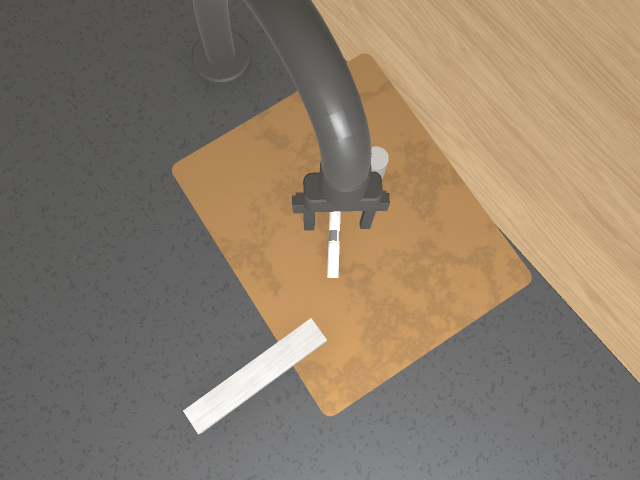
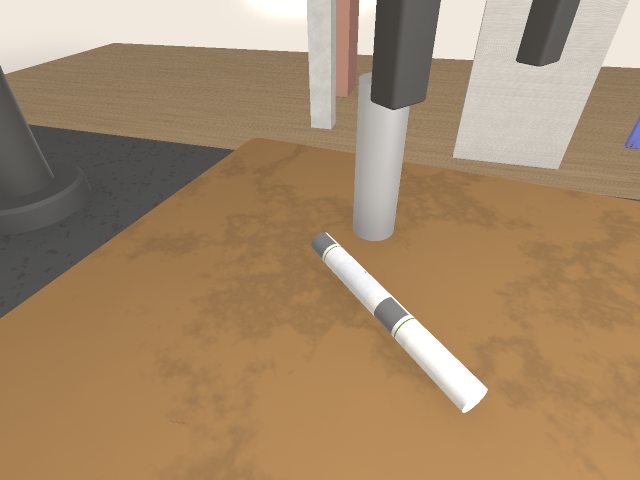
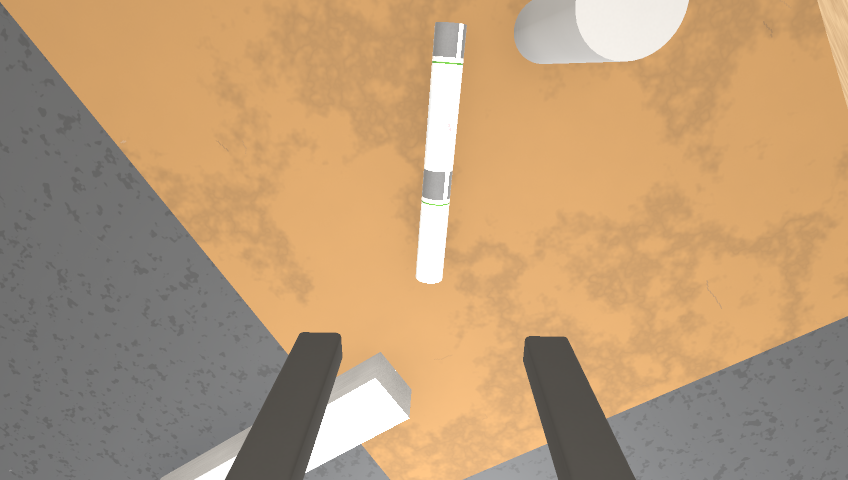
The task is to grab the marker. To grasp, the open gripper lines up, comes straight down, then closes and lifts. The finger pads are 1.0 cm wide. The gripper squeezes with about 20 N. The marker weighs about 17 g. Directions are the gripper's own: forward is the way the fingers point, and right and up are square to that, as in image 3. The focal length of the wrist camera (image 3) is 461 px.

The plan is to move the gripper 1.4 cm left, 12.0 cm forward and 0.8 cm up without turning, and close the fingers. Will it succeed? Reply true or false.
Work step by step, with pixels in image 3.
Open fingertips: [357, 208] and [458, 209]
Their height above the table: 2.2 cm
Way in: clear.
Between the pads: nothing. They close 0.6 cm short of it.
Answer: false
